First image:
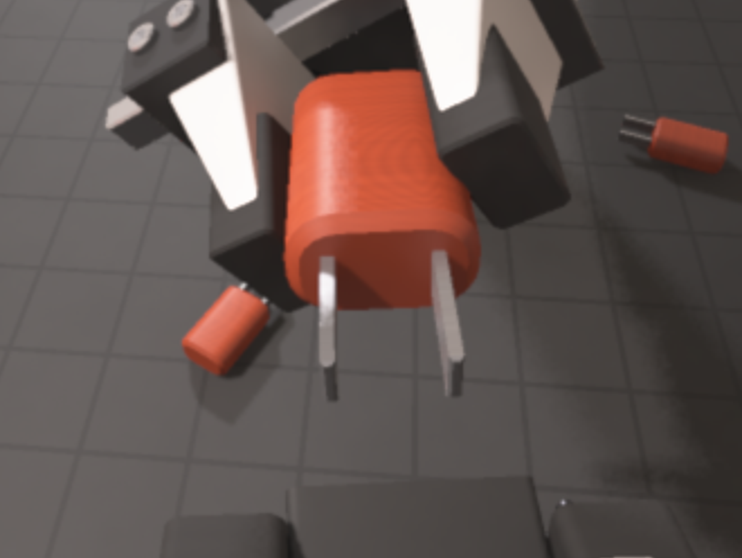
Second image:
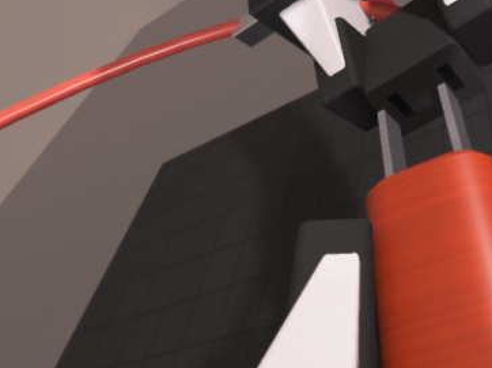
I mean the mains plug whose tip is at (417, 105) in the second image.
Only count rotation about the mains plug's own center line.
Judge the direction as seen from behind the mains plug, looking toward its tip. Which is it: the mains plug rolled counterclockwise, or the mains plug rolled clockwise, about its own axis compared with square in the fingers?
counterclockwise
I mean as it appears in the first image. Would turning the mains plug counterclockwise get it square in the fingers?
yes
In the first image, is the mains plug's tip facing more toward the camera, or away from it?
toward
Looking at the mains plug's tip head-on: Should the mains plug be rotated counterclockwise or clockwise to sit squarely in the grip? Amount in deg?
28 deg counterclockwise
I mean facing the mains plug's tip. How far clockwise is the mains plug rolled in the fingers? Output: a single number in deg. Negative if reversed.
28
